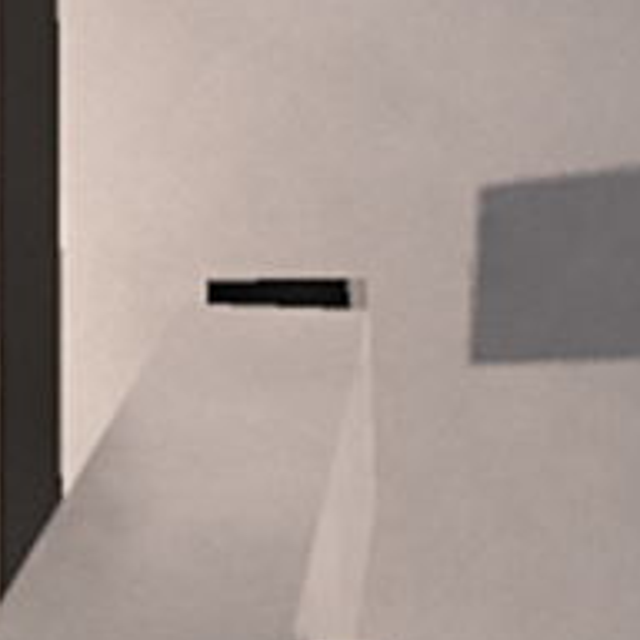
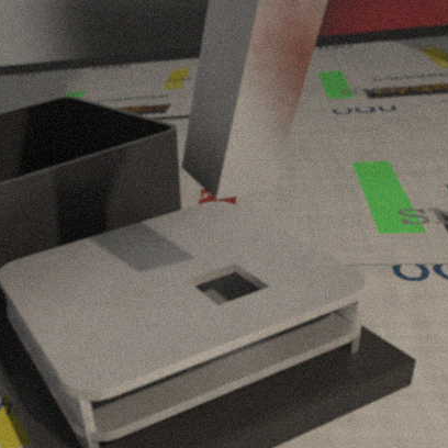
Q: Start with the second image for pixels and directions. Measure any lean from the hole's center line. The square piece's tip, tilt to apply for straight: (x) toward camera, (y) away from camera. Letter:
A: x
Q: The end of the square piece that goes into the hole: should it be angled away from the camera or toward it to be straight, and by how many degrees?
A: Toward the camera, 6°
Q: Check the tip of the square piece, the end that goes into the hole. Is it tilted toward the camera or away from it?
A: Away from it
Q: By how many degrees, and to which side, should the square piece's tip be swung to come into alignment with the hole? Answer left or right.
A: 12 degrees, right
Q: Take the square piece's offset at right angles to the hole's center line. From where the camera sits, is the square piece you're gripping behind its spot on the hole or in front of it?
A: In front
